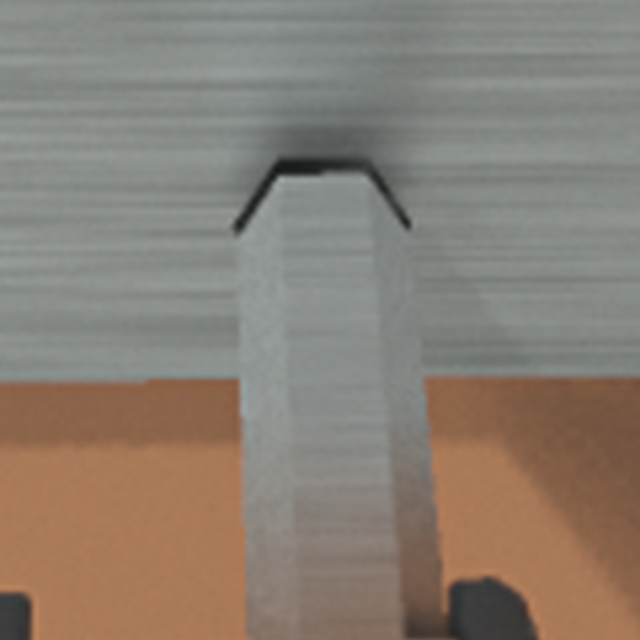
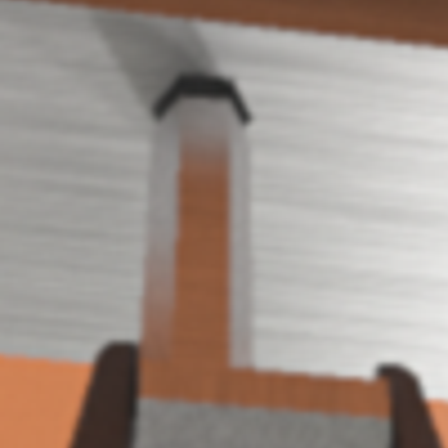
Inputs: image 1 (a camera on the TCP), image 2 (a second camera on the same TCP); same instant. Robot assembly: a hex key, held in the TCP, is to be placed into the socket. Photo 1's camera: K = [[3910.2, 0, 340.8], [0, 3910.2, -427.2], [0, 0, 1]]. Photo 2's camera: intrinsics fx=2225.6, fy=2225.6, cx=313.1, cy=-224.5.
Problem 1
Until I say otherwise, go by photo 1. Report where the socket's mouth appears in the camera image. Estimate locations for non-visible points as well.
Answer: [322, 225]
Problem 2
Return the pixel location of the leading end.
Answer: [323, 233]
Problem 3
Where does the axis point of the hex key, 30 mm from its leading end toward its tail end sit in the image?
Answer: [346, 609]
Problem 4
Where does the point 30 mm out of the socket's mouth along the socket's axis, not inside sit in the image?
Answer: [345, 596]
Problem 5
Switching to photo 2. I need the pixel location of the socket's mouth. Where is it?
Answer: [201, 113]
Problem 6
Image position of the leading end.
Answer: [200, 132]
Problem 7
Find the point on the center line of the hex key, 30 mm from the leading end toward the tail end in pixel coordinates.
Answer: [197, 345]
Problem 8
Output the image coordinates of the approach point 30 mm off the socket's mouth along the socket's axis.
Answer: [198, 321]
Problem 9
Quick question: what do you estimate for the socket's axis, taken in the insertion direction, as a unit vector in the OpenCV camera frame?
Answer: [-0.04, -0.40, 0.92]
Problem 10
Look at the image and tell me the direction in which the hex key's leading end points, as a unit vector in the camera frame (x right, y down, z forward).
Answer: [-0.04, -0.40, 0.92]
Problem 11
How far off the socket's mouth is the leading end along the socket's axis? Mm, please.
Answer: 2 mm
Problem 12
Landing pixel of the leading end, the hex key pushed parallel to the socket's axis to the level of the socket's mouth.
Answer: [200, 121]
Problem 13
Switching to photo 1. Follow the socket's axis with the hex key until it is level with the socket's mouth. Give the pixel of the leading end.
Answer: [322, 212]
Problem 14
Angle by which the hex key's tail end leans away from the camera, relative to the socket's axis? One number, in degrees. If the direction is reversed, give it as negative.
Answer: 0.0
